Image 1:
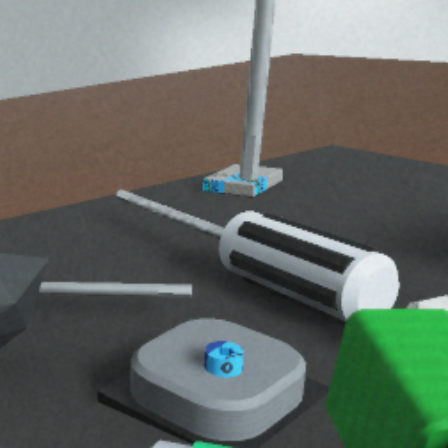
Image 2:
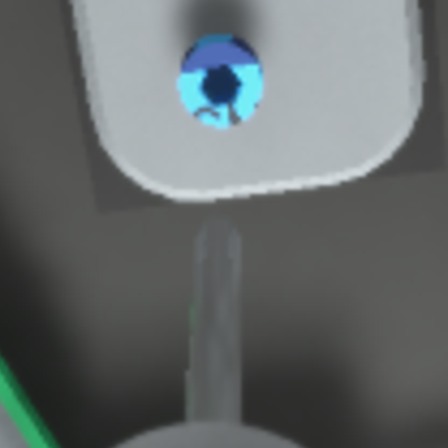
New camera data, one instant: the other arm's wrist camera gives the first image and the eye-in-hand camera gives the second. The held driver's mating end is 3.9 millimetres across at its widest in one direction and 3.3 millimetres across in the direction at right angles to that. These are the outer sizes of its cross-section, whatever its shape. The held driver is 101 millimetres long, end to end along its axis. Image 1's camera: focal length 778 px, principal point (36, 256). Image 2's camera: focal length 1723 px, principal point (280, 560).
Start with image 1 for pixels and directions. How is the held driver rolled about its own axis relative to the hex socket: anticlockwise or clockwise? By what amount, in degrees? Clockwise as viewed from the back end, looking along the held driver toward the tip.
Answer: Hard to tell from this view: probably between 31° clockwise and 3° clockwise. I'd look again from closer, or from another side.
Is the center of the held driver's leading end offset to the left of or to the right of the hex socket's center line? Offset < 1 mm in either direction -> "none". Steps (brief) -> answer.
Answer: Tip at (248, 178), hex socket at (224, 350)
Gap along the axis ≈ 43.3 mm
Pushed straight in, it lands at (234, 354)
Its miss has a component of 10.4 px to the right
Scale that way ≈ 4.33 px/mm
Offset = 10.4 / 4.33 = 2.4 mm
Final answer: Right
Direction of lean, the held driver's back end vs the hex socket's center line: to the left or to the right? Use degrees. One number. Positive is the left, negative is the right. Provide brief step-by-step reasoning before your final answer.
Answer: Tip at (248, 178)
30 mm back along its center line: (262, 34)
If it were straight, that would be at (259, 34)
The difference has a component of 2.8 px to the right
At about 5.18 px/mm, that's 2.8 / 5.18 = 0.5 mm
Its back end leans asin(0.5 / 30) = 1° that way, so its tip points to the left
Final answer: -1
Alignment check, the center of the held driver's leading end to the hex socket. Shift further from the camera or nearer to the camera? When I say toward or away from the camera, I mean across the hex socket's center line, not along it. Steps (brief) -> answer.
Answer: Image 1: tip at (248, 178), hex socket at (224, 350)
Image 2: tip at (218, 236), hex socket at (220, 85)
Let g be the gap along the axis, d the offset away from image 1's camera, and s the offset to the right in image 1
s ≈ 2.4 mm
In image 1 it looks 37.0 mm out along the axis: 0.87 g + 0.49 d = 37.0
In image 2 it looks 12.7 mm out along the axis: 0.23 g - 0.66 d + 0.71 s = 12.7
Solving: g = 43.4 mm, d = -1.5 mm
Final answer: Further
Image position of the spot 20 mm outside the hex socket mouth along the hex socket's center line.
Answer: (229, 273)
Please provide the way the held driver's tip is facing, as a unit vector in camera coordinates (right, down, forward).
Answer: [0.02, 0.92, 0.40]
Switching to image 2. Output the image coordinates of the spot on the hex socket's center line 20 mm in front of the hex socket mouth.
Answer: (218, 133)
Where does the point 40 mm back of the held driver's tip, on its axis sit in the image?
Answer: (213, 434)
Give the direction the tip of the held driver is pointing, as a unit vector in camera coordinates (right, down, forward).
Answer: [-0.02, -0.50, 0.87]
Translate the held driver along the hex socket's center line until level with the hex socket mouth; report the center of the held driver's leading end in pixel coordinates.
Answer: (223, 111)
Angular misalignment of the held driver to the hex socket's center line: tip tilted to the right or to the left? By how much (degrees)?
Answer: 0°
